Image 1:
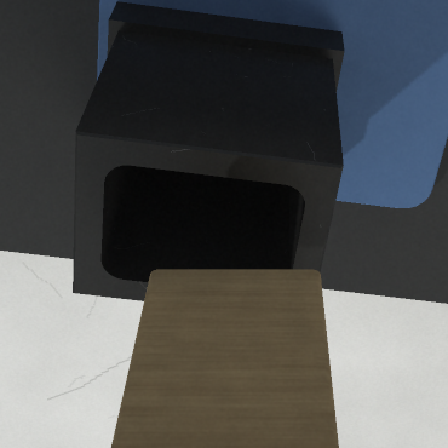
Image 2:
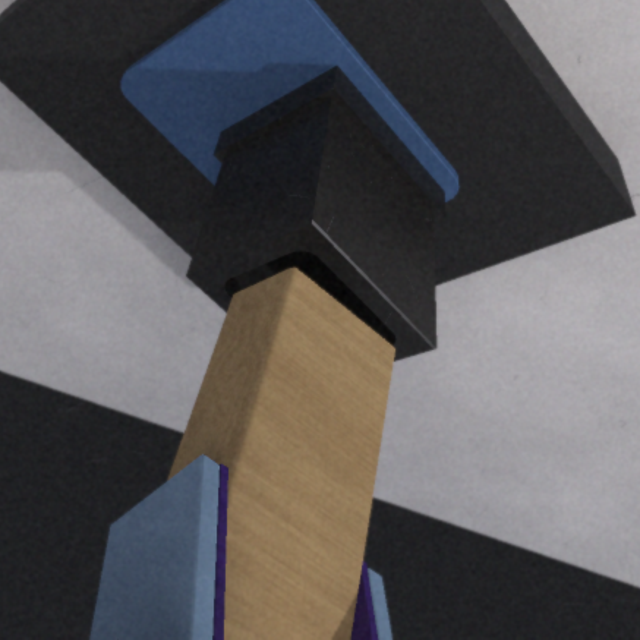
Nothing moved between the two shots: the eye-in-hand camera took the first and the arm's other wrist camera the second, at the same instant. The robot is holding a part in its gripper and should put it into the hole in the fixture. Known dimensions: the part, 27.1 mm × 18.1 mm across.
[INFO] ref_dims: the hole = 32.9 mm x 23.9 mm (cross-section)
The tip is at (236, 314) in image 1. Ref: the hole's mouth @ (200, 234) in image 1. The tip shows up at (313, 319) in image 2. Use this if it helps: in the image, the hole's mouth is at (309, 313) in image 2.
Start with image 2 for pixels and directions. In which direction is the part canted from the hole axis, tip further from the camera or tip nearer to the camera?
Nearer
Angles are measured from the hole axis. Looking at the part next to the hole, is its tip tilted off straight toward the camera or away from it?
Its tip is tilted off toward the camera.
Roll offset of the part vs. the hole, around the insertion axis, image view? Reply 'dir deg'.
ccw 8
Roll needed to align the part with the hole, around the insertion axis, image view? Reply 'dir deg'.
cw 8
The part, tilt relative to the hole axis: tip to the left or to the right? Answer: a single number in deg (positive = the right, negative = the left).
5
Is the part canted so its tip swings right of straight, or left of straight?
Right
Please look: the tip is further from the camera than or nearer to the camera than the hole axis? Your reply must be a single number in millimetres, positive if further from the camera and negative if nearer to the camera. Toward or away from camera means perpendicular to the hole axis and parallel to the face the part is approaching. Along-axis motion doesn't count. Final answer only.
-10.9
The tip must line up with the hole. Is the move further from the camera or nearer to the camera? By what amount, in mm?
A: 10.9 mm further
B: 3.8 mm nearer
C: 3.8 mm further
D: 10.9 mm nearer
A
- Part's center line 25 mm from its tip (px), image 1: (230, 421)
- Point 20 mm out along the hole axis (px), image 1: (188, 315)
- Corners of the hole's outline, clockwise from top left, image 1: (105, 162), (308, 187), (287, 298), (100, 276)
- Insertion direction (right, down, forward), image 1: [0.02, -0.53, 0.85]
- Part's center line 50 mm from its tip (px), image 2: (238, 614)
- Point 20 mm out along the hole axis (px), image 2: (297, 399)
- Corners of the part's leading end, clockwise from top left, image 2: (236, 293), (295, 266), (392, 345), (330, 365)
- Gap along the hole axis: 9.7 mm
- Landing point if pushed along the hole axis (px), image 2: (319, 279)
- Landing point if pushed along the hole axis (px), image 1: (239, 275)
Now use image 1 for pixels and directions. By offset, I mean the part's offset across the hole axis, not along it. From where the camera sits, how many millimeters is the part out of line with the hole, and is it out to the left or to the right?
7.3 mm, to the right
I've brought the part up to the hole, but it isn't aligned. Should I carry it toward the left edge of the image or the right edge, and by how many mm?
The left edge, 7.3 mm
